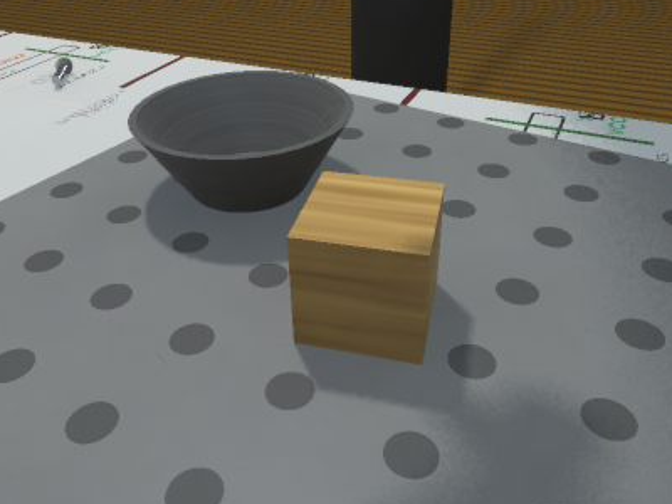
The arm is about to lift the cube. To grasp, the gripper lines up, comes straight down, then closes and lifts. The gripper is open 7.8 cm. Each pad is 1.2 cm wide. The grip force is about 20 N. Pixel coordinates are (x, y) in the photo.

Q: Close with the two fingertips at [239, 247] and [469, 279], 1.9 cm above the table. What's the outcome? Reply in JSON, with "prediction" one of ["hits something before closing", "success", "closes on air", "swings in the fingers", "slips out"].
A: {"prediction": "success"}
